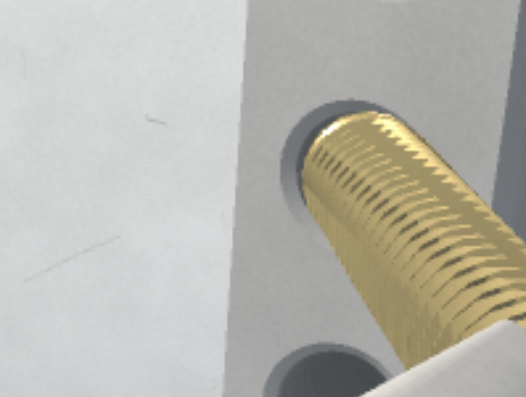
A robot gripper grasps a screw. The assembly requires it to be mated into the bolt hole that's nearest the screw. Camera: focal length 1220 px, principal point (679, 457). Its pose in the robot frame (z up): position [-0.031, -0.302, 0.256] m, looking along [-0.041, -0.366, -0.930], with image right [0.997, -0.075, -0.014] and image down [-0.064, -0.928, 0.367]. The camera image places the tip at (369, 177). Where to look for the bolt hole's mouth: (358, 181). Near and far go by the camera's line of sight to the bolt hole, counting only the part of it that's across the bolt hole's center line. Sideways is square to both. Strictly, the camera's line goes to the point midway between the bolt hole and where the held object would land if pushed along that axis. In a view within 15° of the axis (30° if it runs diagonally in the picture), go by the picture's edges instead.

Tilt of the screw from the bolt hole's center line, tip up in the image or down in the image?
up
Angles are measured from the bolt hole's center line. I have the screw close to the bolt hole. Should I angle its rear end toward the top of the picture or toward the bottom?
Top
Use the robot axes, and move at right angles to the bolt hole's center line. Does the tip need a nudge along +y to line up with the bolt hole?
no
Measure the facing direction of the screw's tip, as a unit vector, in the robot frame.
[-0.42, 0.18, -0.89]
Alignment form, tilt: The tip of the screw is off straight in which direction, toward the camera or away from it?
The tip is off straight by 18.7° away from the camera.
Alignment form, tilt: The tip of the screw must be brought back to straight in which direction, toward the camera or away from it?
The tip must be brought back 18.7° toward the camera.
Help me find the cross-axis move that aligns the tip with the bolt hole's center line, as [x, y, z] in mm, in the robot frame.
[-4.7, -1.8, 0.0]
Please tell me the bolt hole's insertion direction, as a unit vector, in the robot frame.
[0.00, 0.00, -1.00]
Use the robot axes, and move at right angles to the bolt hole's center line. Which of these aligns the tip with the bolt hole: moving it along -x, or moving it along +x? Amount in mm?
4.7 mm -x
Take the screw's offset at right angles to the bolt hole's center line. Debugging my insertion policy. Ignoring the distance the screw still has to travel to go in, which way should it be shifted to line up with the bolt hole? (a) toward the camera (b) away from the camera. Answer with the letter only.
b
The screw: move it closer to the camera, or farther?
Farther
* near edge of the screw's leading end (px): (417, 140)
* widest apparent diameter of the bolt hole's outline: 138 px
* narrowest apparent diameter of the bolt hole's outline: 124 px
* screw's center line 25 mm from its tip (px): (410, 232)
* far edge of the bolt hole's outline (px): (305, 213)
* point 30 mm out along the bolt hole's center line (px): (299, 216)
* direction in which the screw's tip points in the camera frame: [-0.42, -0.47, 0.78]
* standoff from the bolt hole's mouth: 10.4 mm
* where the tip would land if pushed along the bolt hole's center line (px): (386, 167)
